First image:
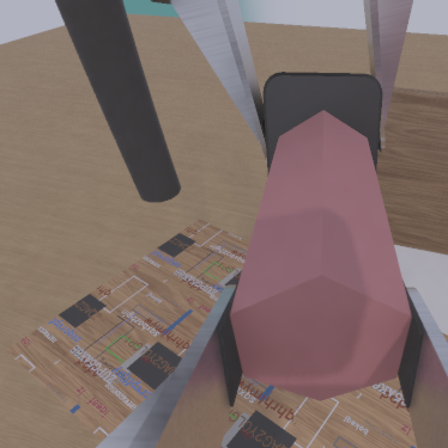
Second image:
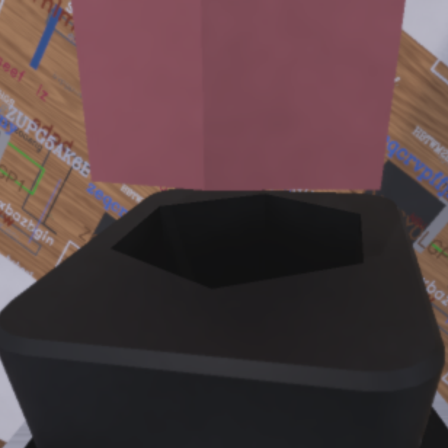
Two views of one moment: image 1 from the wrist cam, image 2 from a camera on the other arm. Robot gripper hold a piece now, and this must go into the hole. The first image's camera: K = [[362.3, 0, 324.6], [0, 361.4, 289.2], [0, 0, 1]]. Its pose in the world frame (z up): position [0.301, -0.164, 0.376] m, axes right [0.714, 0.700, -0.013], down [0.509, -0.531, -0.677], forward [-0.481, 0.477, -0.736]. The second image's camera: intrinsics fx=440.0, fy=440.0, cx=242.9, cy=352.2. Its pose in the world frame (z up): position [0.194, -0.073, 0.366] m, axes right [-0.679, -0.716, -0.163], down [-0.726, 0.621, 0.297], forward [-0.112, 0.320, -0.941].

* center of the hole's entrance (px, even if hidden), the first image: x=324, y=165
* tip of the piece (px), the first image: x=322, y=162
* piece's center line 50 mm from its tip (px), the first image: x=322, y=228
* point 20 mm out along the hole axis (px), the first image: x=324, y=175
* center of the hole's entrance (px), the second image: x=244, y=229
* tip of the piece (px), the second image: x=243, y=181
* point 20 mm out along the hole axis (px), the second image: x=241, y=71
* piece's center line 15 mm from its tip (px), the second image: x=246, y=49
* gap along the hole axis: 7.6 mm
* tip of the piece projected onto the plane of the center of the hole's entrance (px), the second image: x=245, y=236
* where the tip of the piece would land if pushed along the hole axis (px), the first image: x=323, y=158

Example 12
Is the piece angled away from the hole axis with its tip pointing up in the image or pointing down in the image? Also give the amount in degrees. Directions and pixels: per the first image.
up, 11°

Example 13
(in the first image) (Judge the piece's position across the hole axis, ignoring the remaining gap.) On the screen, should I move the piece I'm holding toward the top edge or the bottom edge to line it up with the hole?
bottom

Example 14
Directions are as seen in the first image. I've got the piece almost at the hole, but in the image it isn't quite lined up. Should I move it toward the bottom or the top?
bottom

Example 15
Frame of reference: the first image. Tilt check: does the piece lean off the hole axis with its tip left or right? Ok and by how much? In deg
0°
